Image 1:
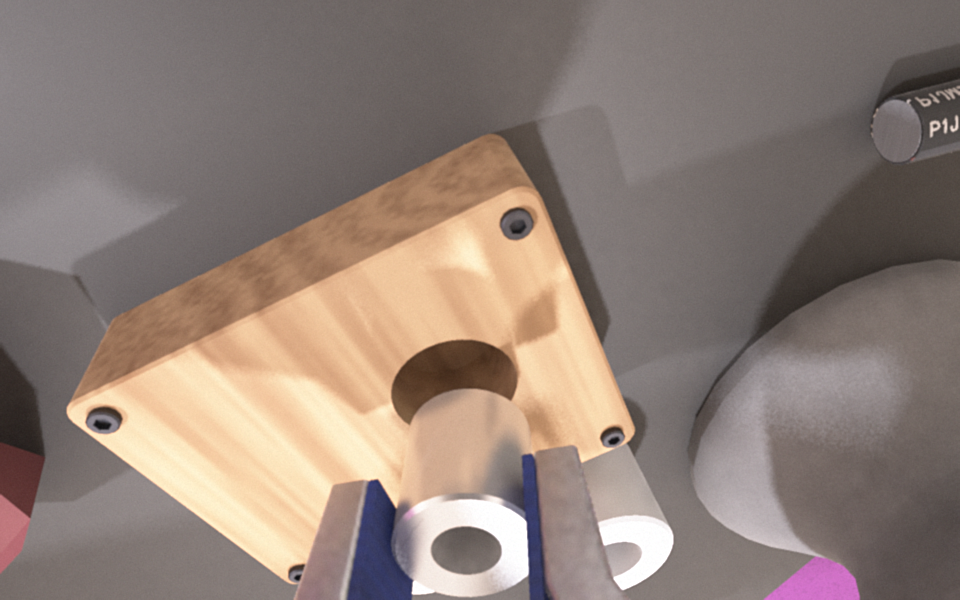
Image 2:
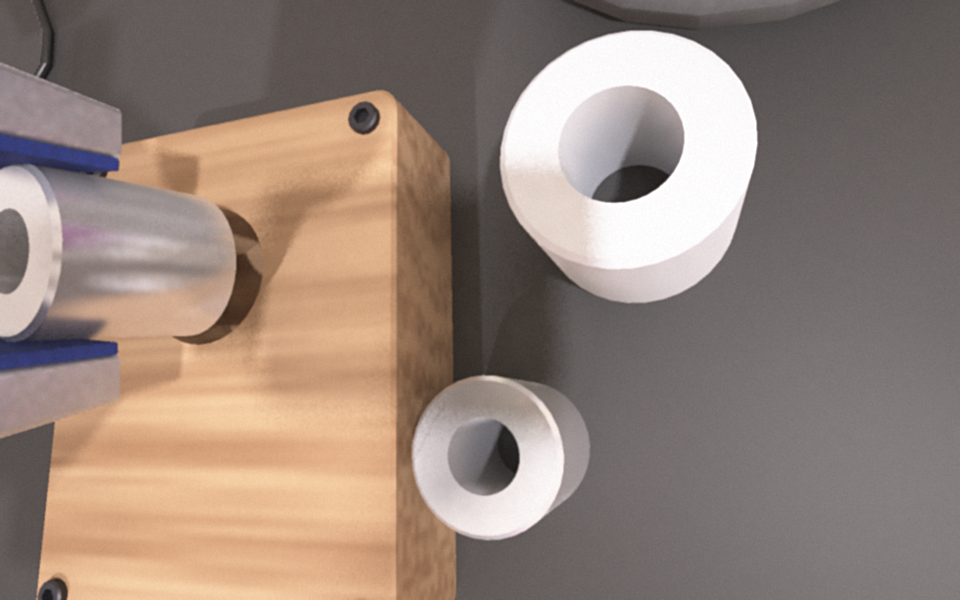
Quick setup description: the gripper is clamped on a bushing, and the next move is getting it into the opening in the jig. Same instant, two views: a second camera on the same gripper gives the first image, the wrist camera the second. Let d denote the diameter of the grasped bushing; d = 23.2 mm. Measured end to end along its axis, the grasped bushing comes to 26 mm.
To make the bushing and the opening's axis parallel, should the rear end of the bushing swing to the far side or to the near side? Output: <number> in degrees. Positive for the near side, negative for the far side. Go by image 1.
-8
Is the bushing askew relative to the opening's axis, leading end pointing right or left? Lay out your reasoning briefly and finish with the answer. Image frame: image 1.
Leading end at (469, 437)
20 mm back along its center line: (467, 522)
If it were straight, that would be at (490, 529)
The difference has a component of 21.3 px left
At about 6.19 px/mm, that's 21.3 / 6.19 = 3.4 mm
Its rear end leans asin(3.4 / 20) = 10° that way, so its leading end points right
Answer: Right
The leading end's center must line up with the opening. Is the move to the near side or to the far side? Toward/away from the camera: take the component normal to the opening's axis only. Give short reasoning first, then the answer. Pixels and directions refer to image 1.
Image 1: leading end at (469, 437), opening at (455, 389)
Image 2: leading end at (188, 265), opening at (204, 275)
Let g be the gap along the axis, d the offset away from image 1's camera, and s the offset to the right in image 1
s ≈ 0.6 mm
In image 1 it looks 9.5 mm out along the axis: 0.7 g + 0.72 d = 9.5
In image 2 it looks 2.9 mm out along the axis: 0.71 g - 0.71 d + 0.03 s = 2.9
Solving: g = 8.7 mm, d = 4.7 mm
Answer: Near side
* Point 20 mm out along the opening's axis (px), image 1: (473, 470)
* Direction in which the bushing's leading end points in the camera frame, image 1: [0.00, -0.48, 0.88]
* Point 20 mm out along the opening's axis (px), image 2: (105, 248)
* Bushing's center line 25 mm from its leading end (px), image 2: (11, 251)
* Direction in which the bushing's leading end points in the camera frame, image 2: [0.48, 0.02, 0.88]
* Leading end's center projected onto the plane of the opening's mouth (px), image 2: (225, 276)
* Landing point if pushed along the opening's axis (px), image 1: (462, 405)
